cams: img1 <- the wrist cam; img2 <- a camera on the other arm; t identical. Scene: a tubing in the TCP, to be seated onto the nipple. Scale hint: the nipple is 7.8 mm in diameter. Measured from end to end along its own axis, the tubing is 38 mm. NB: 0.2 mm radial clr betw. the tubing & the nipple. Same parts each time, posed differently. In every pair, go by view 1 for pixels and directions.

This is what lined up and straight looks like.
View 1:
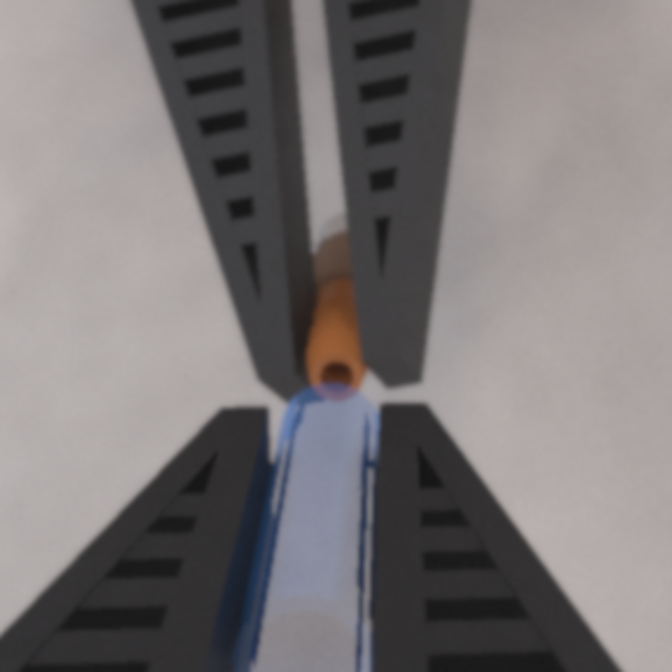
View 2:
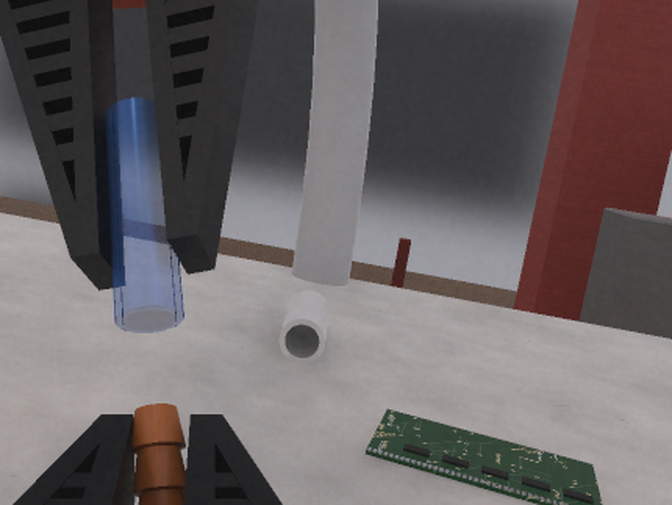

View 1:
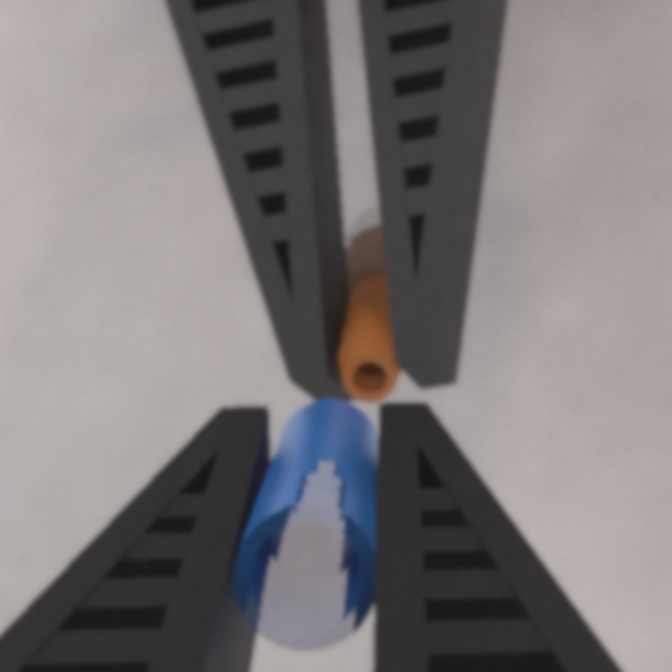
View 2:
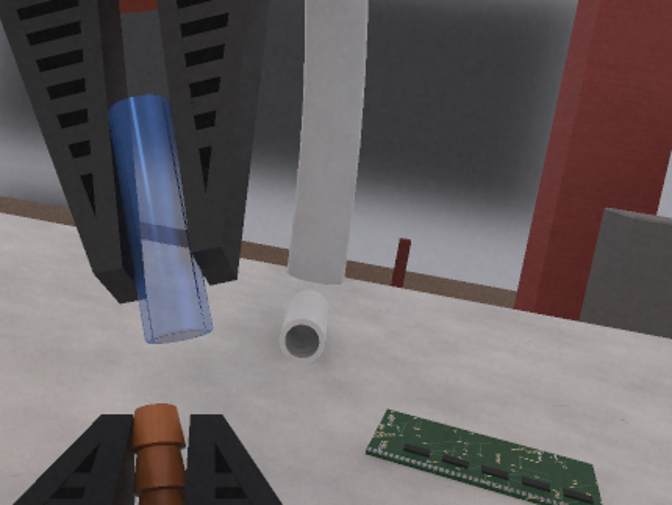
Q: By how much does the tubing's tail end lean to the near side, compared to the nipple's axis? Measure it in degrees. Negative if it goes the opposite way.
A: 14

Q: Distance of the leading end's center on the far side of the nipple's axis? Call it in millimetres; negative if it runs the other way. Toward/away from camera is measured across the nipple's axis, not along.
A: 3.3
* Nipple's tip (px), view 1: [369, 378]
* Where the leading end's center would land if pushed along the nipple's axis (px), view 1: [337, 401]
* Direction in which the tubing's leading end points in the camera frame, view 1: [-0.02, 0.02, 1.00]
